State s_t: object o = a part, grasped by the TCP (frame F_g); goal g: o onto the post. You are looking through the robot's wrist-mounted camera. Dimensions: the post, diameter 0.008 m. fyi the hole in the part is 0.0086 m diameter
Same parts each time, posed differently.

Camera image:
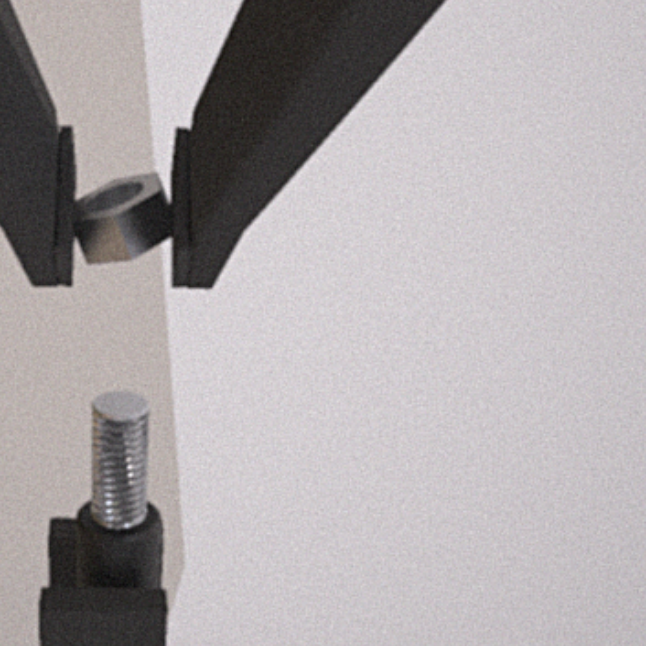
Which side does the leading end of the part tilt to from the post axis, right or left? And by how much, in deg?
21 deg right

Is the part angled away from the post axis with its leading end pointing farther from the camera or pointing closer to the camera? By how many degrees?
4 deg farther

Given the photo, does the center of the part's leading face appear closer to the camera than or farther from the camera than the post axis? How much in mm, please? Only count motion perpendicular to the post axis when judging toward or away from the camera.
11.1 mm farther

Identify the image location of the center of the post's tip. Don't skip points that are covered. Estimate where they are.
[120, 403]

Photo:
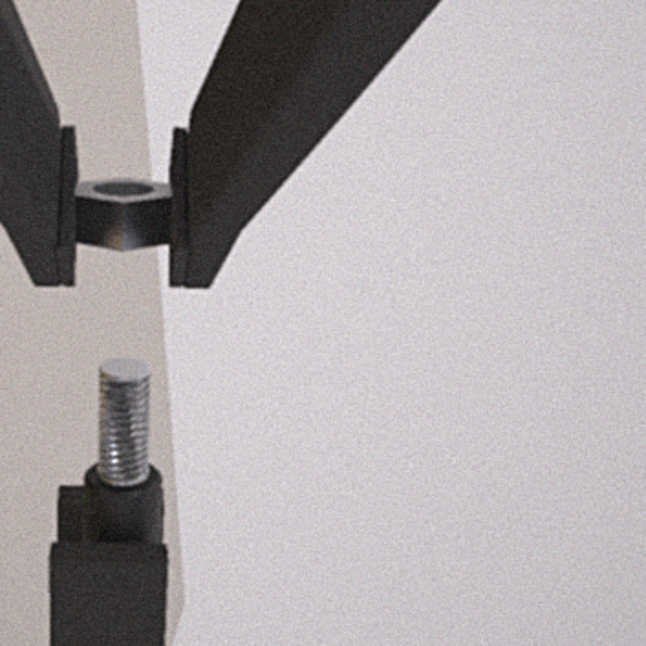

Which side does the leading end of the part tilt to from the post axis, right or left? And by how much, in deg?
0 deg

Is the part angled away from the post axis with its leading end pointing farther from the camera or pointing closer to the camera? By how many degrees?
0 deg

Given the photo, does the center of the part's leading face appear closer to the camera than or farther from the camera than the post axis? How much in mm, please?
3.1 mm closer

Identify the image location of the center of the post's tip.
[124, 367]

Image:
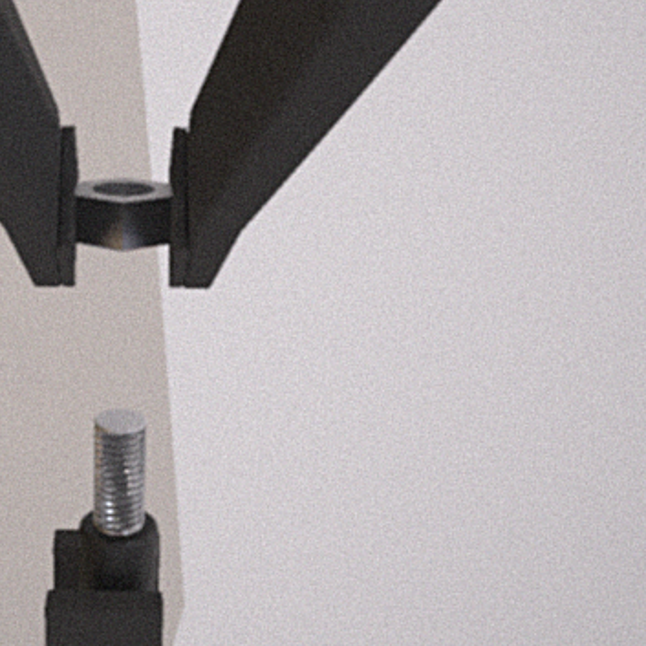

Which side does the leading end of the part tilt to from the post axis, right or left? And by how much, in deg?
0 deg

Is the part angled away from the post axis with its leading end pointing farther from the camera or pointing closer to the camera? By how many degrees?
0 deg

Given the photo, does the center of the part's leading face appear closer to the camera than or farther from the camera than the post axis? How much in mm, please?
0.0 mm

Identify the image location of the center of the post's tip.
[120, 419]

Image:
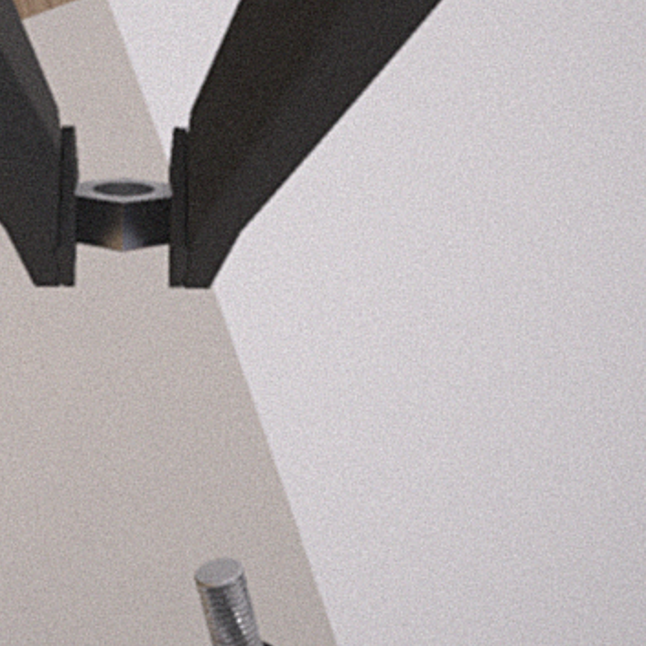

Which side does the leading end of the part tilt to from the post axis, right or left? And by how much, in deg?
15 deg left

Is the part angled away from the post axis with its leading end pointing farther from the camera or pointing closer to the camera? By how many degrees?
6 deg farther

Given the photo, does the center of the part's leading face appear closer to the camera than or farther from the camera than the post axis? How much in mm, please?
1.0 mm closer

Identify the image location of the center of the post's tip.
[218, 570]

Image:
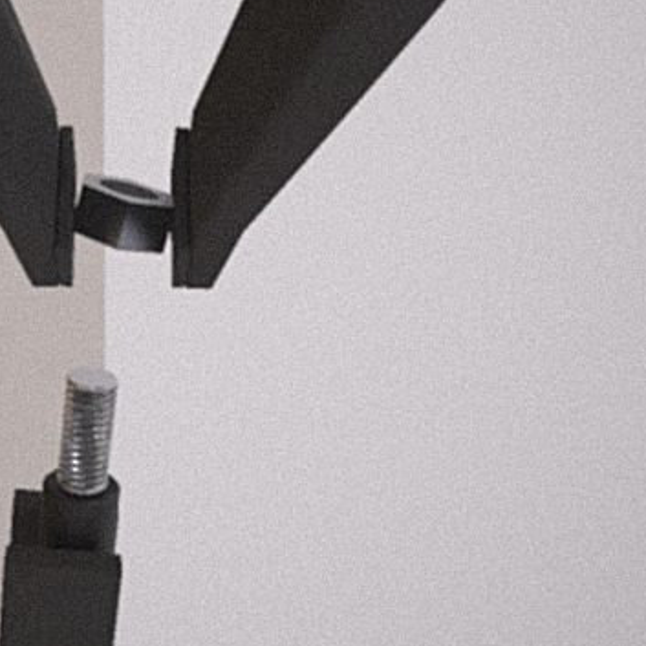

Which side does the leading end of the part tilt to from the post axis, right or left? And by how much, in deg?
9 deg left

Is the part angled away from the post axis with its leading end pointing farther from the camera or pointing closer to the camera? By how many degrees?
1 deg closer

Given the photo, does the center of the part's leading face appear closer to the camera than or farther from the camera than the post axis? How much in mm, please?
3.3 mm closer

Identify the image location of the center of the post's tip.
[92, 376]

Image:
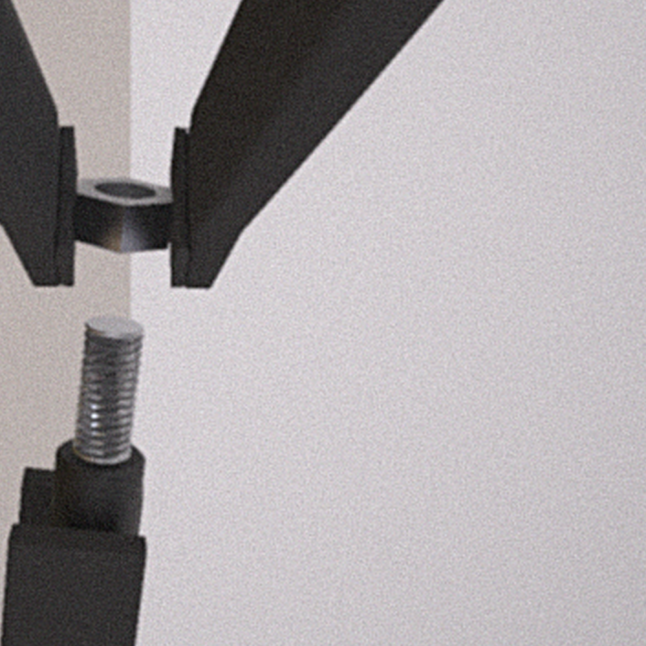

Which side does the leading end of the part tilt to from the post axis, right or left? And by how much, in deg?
0 deg

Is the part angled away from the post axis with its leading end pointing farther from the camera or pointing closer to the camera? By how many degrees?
5 deg farther

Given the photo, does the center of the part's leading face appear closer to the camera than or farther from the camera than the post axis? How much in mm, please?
11.2 mm farther

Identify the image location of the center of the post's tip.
[114, 324]

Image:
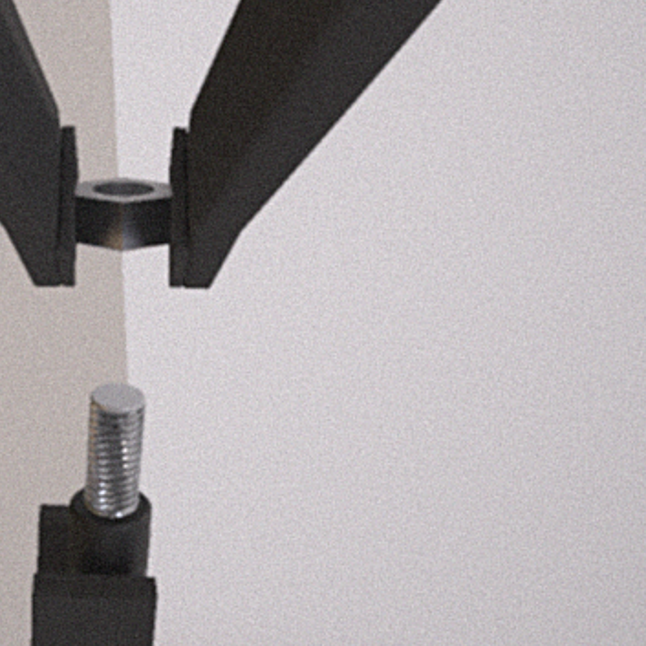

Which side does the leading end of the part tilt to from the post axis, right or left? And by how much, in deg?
3 deg right

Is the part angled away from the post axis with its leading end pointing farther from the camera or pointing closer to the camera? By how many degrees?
4 deg closer

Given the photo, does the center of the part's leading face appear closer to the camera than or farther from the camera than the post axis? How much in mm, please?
8.2 mm farther

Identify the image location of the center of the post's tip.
[118, 395]

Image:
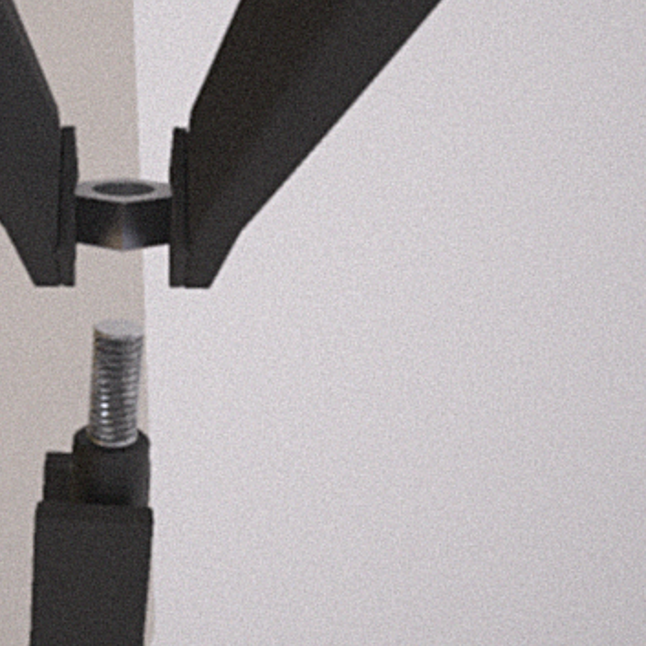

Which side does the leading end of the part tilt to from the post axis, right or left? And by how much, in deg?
3 deg right

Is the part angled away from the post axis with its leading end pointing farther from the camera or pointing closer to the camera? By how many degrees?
2 deg farther

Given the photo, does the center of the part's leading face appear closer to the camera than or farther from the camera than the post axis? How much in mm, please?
7.0 mm closer

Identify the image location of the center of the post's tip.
[118, 327]
